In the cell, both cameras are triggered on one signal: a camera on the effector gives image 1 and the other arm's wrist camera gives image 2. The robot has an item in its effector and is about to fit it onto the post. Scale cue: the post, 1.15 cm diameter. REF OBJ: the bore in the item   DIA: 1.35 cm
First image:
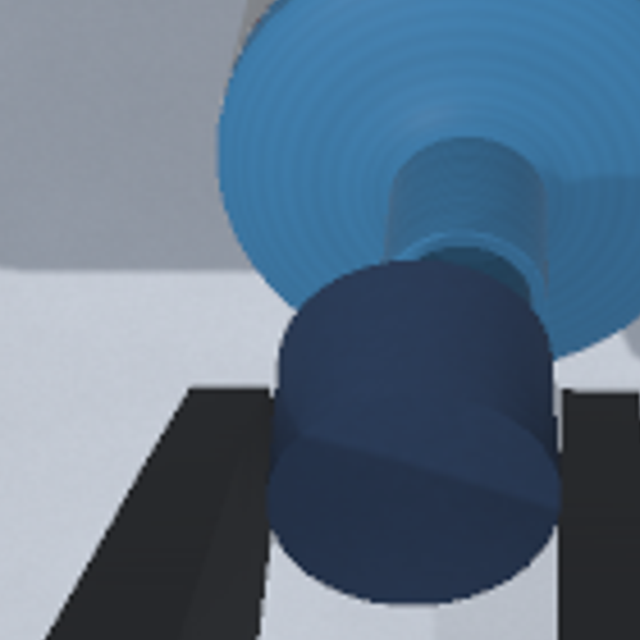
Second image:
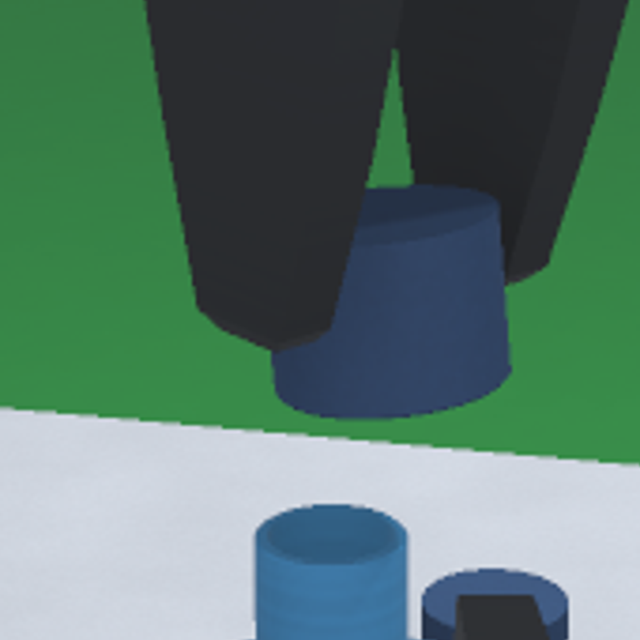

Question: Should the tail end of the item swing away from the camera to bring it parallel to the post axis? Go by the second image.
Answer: no
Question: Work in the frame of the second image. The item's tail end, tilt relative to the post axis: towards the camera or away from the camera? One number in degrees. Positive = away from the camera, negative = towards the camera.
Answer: 2
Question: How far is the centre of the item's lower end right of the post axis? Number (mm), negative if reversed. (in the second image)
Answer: 5
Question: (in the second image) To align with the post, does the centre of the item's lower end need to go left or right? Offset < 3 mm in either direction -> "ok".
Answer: left
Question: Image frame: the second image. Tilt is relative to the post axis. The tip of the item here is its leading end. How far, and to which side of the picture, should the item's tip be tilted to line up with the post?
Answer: 5° to the left
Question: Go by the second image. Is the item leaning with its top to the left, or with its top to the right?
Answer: Top to the left
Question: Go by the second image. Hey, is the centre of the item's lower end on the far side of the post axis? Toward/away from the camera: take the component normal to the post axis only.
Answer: no
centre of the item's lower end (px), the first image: [416, 363]
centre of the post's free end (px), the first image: [463, 304]
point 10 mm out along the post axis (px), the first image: [458, 391]
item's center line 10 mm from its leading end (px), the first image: [415, 475]
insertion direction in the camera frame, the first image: [-0.04, -0.51, 0.86]
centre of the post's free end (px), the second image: [330, 534]
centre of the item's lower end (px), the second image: [393, 381]
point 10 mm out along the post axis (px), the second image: [329, 408]
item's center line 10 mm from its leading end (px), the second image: [380, 247]
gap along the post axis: 13 mm
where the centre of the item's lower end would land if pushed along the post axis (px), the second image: [393, 540]
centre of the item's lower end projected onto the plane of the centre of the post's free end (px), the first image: [424, 254]
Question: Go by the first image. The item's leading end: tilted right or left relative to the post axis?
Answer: left
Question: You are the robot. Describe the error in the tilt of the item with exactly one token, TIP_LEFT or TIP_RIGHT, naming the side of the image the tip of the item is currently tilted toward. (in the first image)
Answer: TIP_LEFT
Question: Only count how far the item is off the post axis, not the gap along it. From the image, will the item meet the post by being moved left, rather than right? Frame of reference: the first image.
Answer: No
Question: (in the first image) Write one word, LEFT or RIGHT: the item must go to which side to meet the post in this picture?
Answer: RIGHT
